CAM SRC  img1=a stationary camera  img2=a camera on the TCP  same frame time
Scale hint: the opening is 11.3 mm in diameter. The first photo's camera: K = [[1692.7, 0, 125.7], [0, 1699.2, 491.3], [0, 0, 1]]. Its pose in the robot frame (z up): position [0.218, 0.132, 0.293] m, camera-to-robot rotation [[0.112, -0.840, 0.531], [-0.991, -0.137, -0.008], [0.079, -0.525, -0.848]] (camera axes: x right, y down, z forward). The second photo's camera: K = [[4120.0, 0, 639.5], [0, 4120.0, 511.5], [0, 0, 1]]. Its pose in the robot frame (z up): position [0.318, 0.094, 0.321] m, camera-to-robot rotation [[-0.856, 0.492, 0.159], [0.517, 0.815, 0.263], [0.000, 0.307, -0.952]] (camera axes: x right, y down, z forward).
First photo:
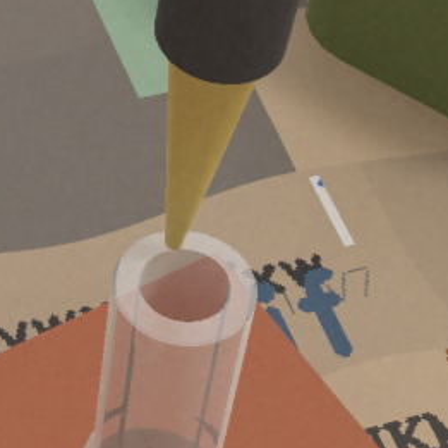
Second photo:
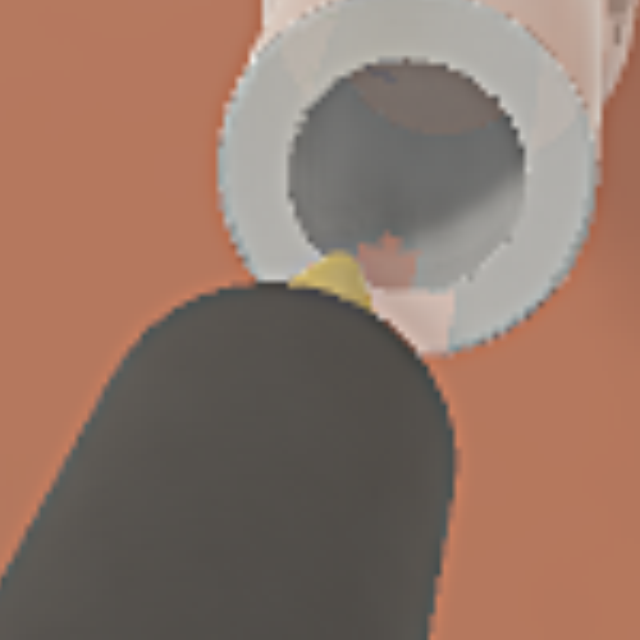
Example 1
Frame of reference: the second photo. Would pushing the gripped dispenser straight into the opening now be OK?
Not yet. Tilt the gripped dispenser's tail end 3 degrees toward the bottom of the picture, pivoting on its tip. Move the gripped dispenser 3.2 mm right and 4.3 mm toward the top of the picture. Then guide it straight in.
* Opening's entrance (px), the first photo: (185, 285)
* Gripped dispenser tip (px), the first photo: (173, 243)
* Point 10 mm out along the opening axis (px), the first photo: (194, 231)
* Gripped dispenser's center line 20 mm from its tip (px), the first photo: (198, 132)
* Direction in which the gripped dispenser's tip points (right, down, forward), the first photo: [-0.12, 0.50, 0.86]
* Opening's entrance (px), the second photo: (407, 176)
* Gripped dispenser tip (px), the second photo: (339, 274)
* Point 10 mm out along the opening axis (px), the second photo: (395, 228)
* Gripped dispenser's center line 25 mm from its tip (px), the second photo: (295, 399)
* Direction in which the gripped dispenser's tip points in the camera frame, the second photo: [0.00, -0.26, 0.97]
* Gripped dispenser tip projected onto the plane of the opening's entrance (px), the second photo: (341, 266)
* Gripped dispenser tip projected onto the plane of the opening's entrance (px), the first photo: (172, 251)
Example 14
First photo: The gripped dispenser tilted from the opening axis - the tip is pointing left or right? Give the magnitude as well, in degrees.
2 degrees left
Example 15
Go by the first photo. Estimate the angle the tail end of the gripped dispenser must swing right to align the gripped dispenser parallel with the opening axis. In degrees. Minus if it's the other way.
-2
